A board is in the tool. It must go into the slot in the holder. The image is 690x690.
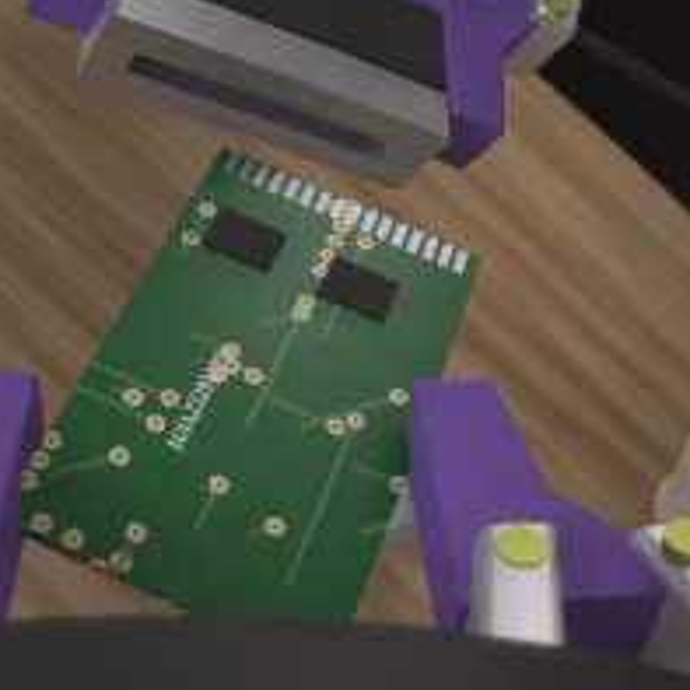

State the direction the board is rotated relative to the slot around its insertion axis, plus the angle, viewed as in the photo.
counterclockwise, 18°

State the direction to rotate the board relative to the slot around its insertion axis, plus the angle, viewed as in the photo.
clockwise, 18°

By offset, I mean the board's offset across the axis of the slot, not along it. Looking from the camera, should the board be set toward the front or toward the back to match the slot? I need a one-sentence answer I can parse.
It should be set toward the front.

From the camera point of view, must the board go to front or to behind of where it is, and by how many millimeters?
To front, 5.7 mm

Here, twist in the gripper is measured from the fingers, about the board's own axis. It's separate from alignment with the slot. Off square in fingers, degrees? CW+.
+9°

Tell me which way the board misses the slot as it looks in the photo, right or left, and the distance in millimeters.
Right, 10.4 millimeters

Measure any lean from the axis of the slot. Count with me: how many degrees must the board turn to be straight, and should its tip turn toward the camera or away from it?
11 degrees, toward the camera.

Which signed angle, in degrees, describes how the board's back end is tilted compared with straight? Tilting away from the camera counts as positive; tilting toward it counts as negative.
-11°

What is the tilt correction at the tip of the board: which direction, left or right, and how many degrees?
Left, 18°
